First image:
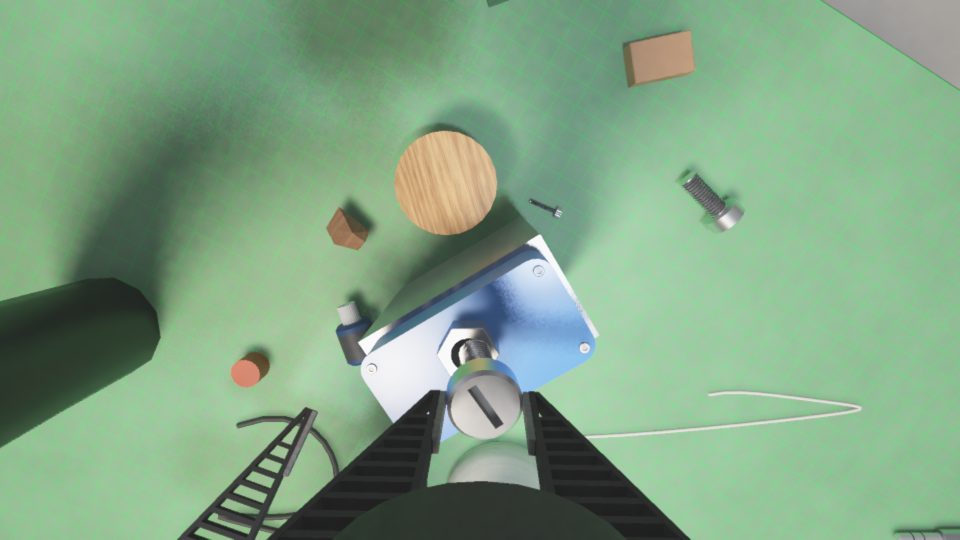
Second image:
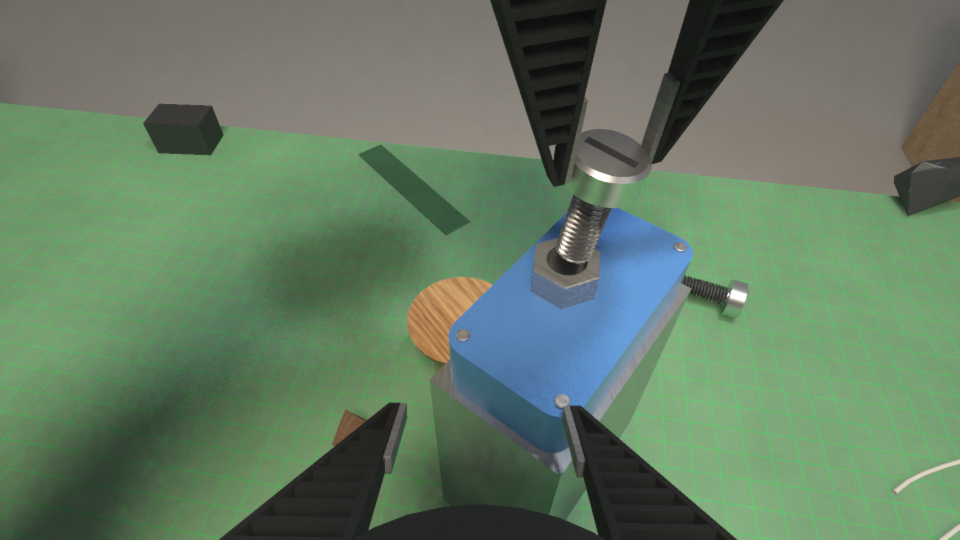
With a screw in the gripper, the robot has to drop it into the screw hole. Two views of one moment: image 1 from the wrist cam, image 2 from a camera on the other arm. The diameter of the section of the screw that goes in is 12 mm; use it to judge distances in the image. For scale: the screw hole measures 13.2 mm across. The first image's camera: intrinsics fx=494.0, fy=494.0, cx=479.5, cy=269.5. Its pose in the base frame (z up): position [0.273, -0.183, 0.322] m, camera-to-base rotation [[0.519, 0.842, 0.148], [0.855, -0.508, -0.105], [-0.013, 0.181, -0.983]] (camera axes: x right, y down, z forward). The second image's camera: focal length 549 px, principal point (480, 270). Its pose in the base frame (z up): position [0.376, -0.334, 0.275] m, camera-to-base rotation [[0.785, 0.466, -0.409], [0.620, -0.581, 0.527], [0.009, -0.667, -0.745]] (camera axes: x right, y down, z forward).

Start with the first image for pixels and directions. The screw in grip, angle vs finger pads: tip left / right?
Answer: left
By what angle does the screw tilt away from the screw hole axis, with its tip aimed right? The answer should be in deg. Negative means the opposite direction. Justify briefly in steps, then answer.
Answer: Tip at (475, 353)
30 mm back along its center line: (482, 392)
If it were straight, that would be at (472, 387)
The difference has a component of 10.5 px right
At about 3.22 px/mm, that's 10.5 / 3.22 = 3.3 mm
Its back end leans asin(3.3 / 30) = 6° that way, so its tip points left
Answer: -6
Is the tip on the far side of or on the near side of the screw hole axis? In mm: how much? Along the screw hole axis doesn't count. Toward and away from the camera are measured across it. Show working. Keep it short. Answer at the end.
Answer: The first image: tip at (475, 353), screw hole at (467, 354)
The second image: tip at (573, 250), screw hole at (567, 260)
Let g be the gap along the axis, d the offset away from the first image's camera, and s the offset to the right in the first image
s ≈ 2.6 mm
In the first image it looks -0.8 mm out along the axis: 0.35 g + 0.94 d - 0.02 s = -0.8
In the second image it looks 3.4 mm out along the axis: 0.69 g - 0.63 d + 0.35 s = 3.4
Solving: g = 2.2 mm, d = -1.6 mm
Answer: 1.6 mm to the near side
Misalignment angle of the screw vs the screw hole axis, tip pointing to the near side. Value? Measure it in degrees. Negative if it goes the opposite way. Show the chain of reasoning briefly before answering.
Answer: Tip at (475, 353)
30 mm back along its center line: (482, 392)
If it were straight, that would be at (472, 387)
The difference has a component of 4.9 px to the far side
At about 3.03 px/mm, that's 4.9 / 3.03 = 1.6 mm
Its back end leans asin(1.6 / 30) = 3° that way, so its tip points to the near side
Answer: +3
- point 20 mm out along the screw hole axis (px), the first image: (465, 375)
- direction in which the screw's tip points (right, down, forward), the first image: [-0.09, -0.24, 0.97]
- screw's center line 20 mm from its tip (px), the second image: (591, 204)
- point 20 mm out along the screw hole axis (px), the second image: (575, 213)
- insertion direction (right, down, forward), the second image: [-0.01, 0.67, 0.75]
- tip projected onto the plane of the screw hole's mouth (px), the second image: (572, 254)
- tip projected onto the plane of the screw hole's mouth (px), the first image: (475, 351)
